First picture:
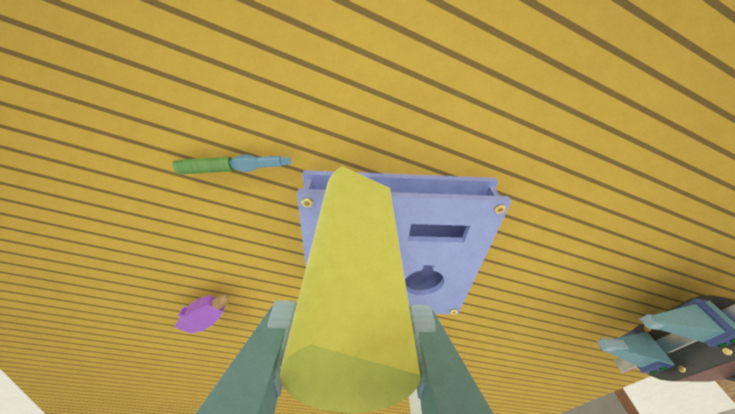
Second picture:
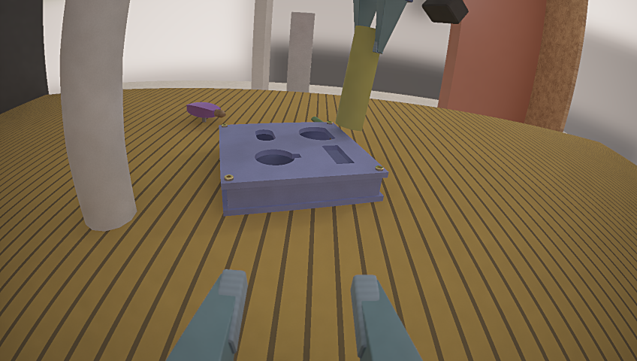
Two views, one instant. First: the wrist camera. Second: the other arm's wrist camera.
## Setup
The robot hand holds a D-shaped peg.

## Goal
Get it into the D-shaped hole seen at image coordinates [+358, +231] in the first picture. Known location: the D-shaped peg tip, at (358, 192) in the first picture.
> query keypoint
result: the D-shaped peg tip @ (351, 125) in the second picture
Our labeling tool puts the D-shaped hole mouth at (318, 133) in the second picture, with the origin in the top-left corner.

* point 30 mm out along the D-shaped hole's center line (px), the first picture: (357, 268)
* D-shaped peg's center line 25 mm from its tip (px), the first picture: (357, 217)
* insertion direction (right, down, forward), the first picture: [-0.02, -0.63, 0.77]
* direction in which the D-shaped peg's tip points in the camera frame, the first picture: [-0.01, -0.54, 0.84]
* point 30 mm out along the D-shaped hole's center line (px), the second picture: (321, 102)
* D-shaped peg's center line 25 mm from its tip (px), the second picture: (357, 101)
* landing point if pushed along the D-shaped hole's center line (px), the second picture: (351, 132)
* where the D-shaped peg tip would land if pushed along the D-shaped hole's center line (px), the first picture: (358, 184)
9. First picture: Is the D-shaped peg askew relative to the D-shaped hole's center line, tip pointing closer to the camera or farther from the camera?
farther
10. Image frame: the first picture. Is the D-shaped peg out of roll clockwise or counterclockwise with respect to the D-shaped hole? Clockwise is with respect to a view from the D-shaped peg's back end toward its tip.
clockwise
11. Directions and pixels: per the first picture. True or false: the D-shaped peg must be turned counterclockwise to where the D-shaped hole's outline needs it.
True
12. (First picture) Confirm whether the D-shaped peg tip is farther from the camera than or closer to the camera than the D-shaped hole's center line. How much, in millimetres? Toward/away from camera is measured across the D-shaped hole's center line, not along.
35 mm closer
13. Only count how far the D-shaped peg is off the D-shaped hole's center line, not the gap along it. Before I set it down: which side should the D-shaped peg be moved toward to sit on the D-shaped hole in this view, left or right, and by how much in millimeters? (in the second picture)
Left, 32 millimeters
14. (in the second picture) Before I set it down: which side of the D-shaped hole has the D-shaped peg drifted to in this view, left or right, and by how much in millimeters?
Right, 32 millimeters
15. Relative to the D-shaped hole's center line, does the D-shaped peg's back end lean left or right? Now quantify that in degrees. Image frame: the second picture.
6 deg right
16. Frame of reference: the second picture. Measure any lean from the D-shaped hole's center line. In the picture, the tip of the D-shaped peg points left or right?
left
